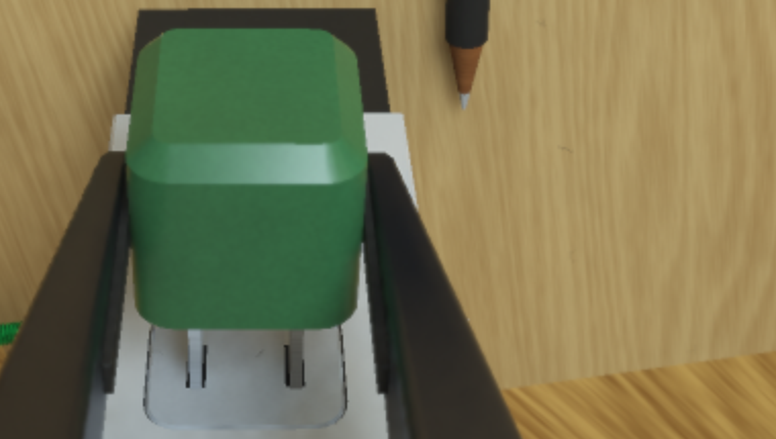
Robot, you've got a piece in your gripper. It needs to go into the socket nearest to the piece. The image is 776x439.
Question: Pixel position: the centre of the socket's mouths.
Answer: [245, 365]

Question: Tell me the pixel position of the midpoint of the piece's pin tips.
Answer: [245, 371]

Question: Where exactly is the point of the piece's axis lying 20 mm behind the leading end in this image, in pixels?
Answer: [246, 256]

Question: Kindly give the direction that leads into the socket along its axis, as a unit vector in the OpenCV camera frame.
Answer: [0.00, 0.83, 0.55]

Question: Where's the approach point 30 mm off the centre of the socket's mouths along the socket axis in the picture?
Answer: [243, 187]

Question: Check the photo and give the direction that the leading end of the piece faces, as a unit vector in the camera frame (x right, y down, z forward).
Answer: [-0.01, 0.83, 0.55]

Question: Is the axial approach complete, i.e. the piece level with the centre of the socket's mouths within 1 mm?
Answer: yes

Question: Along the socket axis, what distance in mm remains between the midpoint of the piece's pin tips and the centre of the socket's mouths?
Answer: 0.2 mm

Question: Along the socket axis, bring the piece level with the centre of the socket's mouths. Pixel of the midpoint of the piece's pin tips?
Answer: [245, 372]

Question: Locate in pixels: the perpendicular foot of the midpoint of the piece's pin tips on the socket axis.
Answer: [245, 364]

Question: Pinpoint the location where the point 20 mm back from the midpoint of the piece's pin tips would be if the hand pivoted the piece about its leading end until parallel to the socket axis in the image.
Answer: [244, 256]

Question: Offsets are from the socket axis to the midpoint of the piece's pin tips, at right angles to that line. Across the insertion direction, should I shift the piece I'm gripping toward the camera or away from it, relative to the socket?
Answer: I should shift it away from the camera.

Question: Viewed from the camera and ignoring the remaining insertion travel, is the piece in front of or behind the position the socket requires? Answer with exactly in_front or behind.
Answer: in_front

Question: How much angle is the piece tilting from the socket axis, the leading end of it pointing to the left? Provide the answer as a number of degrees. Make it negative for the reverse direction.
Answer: 0.6

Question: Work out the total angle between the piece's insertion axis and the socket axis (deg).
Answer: 0.6
